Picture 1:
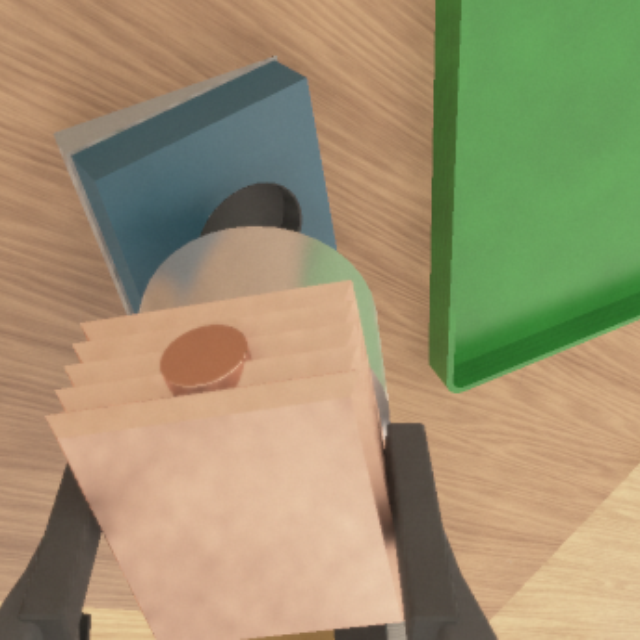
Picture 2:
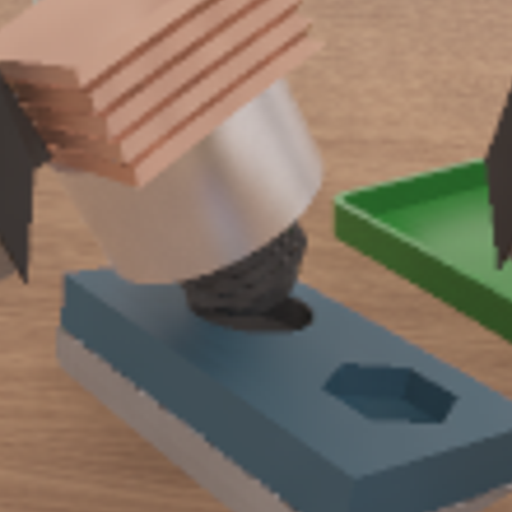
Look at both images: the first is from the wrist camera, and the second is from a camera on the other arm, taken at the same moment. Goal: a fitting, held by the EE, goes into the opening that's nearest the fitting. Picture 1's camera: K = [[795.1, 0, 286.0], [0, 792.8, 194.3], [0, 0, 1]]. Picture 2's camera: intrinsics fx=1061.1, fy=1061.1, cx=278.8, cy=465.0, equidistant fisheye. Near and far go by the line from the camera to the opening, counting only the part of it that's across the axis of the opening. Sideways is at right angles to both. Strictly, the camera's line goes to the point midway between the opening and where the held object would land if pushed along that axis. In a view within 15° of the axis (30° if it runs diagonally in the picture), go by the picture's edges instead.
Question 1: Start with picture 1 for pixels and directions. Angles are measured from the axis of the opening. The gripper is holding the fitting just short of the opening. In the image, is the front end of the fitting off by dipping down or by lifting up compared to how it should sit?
up
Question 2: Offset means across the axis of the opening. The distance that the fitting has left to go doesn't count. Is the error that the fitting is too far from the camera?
Yes
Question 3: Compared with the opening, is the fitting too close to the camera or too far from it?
Too far
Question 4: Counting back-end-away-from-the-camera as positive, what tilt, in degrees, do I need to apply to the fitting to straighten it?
22.8 degrees
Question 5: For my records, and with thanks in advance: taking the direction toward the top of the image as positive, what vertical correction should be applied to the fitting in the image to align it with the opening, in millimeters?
+2.7 mm
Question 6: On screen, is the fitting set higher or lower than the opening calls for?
lower
